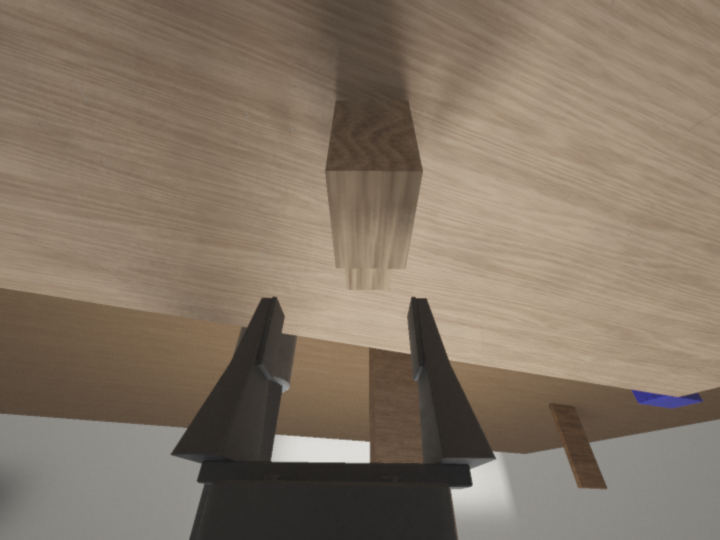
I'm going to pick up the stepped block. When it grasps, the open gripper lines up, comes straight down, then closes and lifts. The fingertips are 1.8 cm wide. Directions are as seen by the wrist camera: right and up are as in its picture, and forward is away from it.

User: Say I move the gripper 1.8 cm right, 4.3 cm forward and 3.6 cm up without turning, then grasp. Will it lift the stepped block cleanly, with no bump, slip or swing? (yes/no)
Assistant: no

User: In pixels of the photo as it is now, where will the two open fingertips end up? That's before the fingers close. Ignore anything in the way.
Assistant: (329, 240) and (427, 239)

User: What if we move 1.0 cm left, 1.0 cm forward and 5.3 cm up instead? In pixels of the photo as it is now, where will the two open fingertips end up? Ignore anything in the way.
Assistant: (266, 200) and (384, 199)

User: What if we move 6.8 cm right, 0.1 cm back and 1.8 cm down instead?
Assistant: (426, 345) and (556, 346)
